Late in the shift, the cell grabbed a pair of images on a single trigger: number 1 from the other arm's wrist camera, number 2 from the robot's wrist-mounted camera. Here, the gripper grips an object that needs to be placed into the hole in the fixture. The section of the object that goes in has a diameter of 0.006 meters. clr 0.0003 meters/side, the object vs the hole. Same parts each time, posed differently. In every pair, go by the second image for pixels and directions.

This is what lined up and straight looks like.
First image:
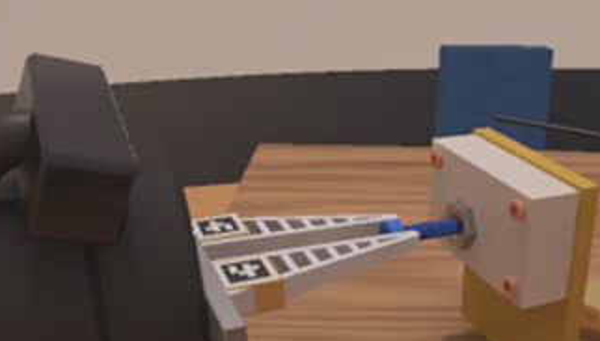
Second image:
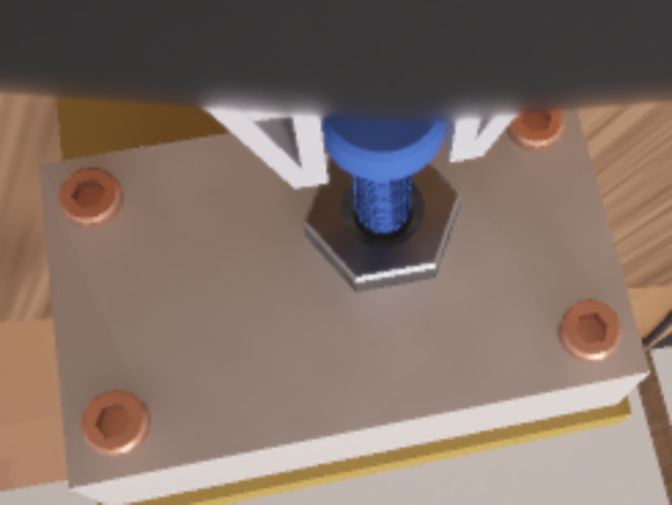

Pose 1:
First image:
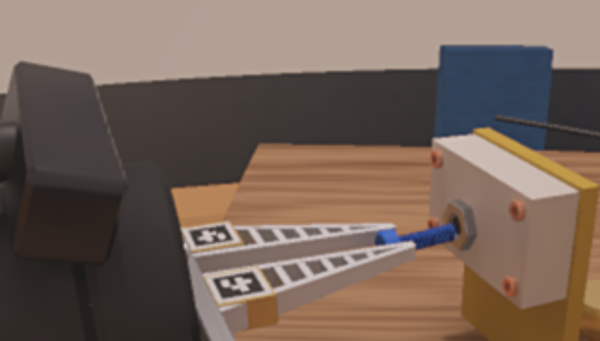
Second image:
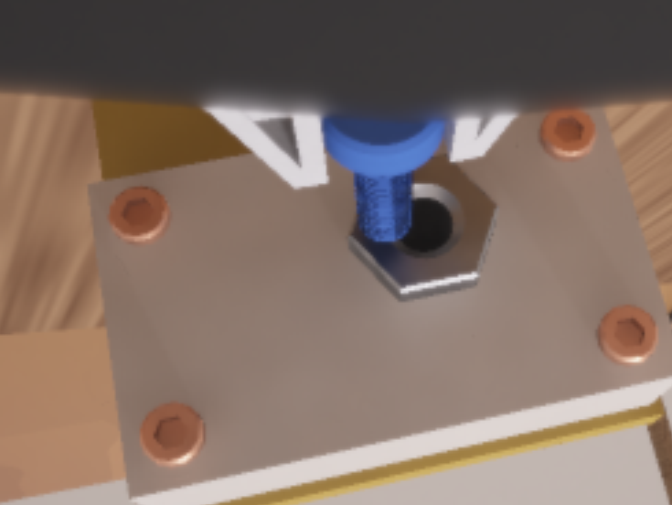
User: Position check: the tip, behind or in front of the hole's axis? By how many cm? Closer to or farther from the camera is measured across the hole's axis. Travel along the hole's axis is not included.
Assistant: 0.1 cm in front
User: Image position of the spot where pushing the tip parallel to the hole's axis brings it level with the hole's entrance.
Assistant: [384, 229]

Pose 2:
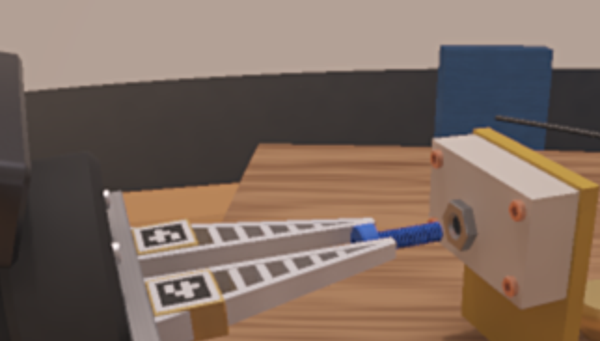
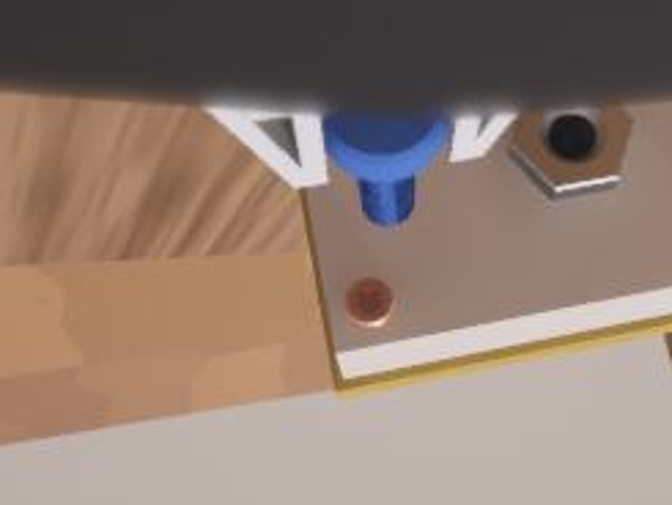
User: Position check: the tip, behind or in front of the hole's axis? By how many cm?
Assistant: 2.2 cm in front
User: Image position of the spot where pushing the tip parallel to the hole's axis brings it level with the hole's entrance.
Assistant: [391, 260]

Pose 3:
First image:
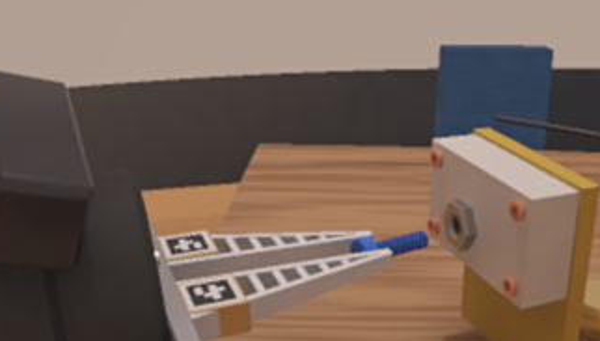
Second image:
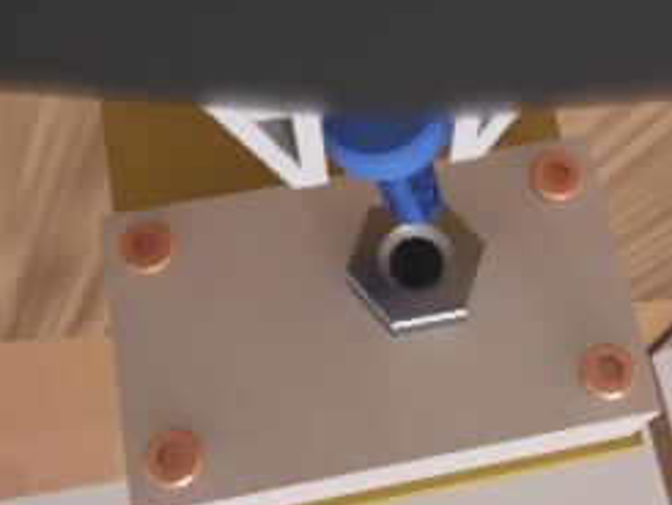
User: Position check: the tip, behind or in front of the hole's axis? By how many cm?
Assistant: 0.3 cm behind
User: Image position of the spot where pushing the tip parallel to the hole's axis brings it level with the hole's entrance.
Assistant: [412, 236]
